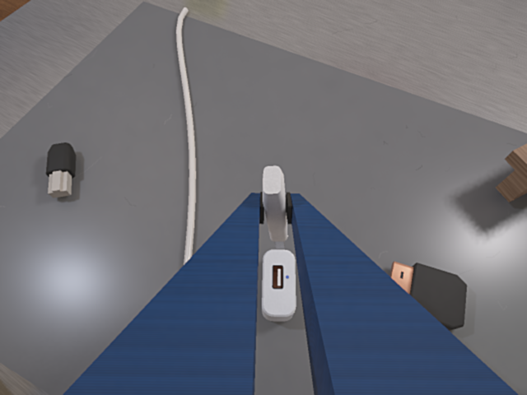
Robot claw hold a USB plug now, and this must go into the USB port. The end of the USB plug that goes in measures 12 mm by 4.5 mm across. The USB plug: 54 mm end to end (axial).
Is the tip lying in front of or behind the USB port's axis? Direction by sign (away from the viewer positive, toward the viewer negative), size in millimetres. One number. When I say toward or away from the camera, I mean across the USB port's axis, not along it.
+8.2
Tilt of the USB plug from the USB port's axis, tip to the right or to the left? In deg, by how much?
right, 6 deg
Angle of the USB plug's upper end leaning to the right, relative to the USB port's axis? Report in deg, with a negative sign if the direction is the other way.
-6
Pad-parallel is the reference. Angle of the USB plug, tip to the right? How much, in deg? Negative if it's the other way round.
+6
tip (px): [280, 236]
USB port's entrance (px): [277, 276]
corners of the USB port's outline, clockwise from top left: [273, 265], [282, 266], [282, 288], [273, 287]
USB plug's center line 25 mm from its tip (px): [277, 214]
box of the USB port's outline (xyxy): [273, 265, 282, 288]
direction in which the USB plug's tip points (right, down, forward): [0.09, 0.47, 0.88]
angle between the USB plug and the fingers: 50 deg
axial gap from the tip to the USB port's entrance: 39.0 mm
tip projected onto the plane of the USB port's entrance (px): [277, 262]
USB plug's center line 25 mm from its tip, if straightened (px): [282, 214]
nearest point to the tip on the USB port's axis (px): [281, 253]
